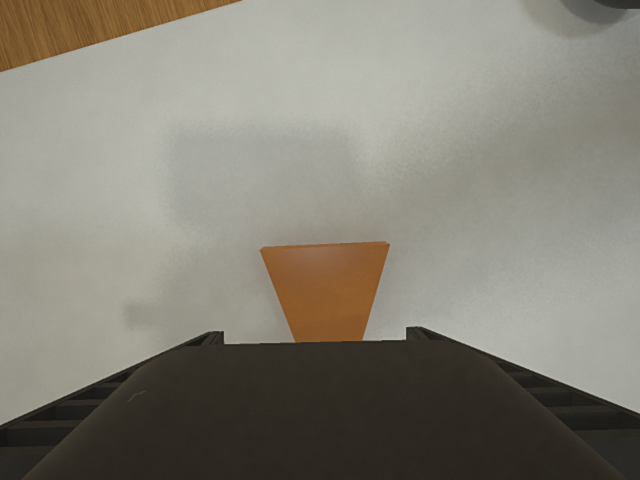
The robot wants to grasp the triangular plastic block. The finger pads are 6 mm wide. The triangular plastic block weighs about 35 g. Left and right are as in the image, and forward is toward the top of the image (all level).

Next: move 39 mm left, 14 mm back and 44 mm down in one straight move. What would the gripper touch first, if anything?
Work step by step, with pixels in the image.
Path of the gripper's tip: (315, 336) to (236, 332)
Height above the table: 48 mm to 4 mm
After 48 mm, a finger hits the triangular plastic block at (324, 326).
Answer: The triangular plastic block

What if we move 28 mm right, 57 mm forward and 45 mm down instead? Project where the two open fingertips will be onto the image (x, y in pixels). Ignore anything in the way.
(300, 191) and (442, 188)

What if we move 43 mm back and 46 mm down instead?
(247, 387) and (382, 383)

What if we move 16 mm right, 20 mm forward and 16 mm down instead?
(270, 278) and (435, 275)

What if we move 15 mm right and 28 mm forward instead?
(261, 264) and (445, 260)

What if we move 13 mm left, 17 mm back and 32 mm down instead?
(213, 350) and (361, 346)
